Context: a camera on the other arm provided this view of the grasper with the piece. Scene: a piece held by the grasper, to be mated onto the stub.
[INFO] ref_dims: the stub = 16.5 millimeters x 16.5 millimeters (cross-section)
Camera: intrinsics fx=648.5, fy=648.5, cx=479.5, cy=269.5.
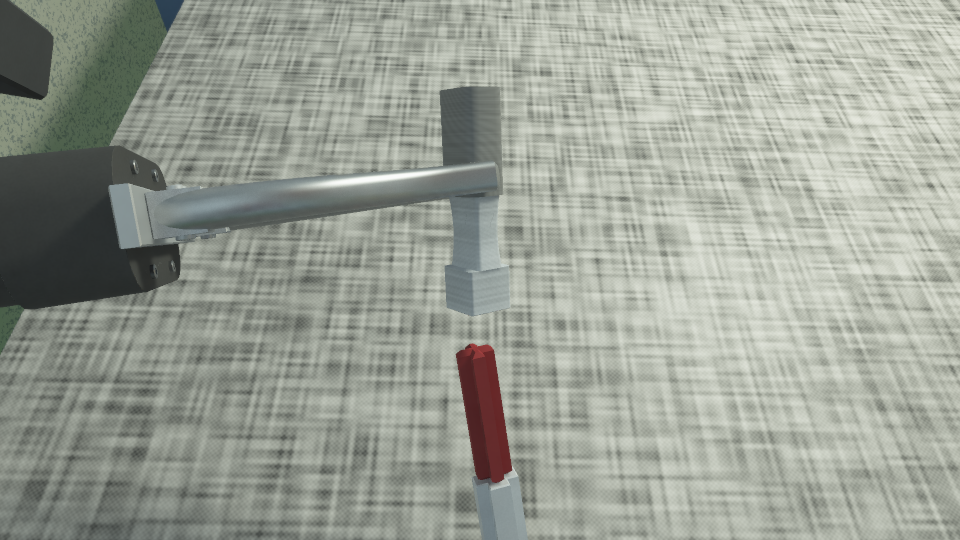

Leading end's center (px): (478, 307)
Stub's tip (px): (474, 347)
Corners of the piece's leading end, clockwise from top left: (445, 307), (483, 299), (511, 308), (472, 316)
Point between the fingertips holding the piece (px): (486, 178)
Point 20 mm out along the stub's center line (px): (467, 305)
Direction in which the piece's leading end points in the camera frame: [0.04, 0.98, 0.20]
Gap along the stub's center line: 19.2 mm
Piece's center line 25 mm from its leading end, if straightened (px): (469, 251)
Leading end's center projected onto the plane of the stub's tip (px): (484, 349)
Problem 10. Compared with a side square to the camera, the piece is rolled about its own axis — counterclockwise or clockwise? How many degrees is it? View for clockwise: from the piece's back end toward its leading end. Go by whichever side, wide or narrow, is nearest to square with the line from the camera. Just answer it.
34 degrees counterclockwise
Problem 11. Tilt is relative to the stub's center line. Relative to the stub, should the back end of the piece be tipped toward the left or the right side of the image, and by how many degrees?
Toward the left side, 6 degrees
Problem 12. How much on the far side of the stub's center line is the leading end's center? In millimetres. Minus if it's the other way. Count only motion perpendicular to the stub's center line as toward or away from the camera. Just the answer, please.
-4.0
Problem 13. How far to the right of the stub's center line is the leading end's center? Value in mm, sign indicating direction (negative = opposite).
4.5
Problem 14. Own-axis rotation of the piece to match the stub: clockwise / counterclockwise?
Clockwise
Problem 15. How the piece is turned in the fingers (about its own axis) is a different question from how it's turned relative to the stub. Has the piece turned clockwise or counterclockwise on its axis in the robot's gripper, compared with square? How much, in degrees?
19 degrees counterclockwise
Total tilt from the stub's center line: 7 degrees
